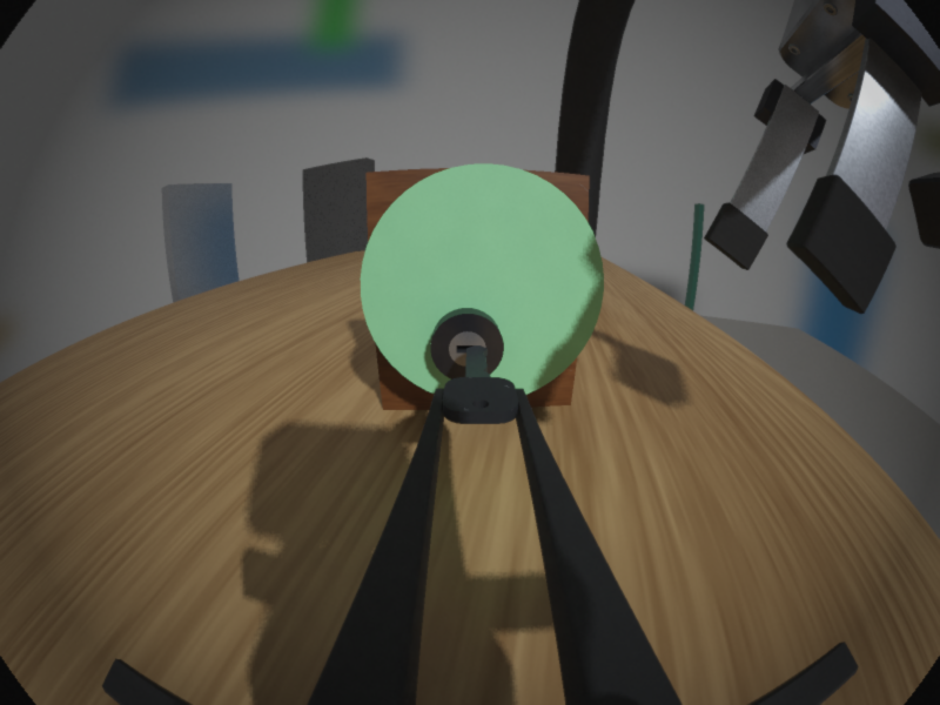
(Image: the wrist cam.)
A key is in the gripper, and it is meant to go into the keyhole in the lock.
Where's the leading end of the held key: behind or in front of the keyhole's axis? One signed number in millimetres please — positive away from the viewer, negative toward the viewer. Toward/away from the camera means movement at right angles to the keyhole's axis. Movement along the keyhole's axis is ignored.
-2.0

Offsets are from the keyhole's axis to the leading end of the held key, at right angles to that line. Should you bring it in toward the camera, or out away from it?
Out away from it

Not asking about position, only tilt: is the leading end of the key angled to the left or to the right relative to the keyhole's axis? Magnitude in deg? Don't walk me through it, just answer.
right, 3°
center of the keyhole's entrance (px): (467, 349)
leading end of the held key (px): (477, 348)
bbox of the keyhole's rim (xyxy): [456, 345, 478, 353]
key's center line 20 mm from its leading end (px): (478, 373)
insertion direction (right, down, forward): [-0.05, -0.36, 0.93]
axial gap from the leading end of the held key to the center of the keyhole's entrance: 6.2 mm
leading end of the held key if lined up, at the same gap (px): (468, 355)
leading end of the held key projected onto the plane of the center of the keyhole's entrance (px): (476, 342)
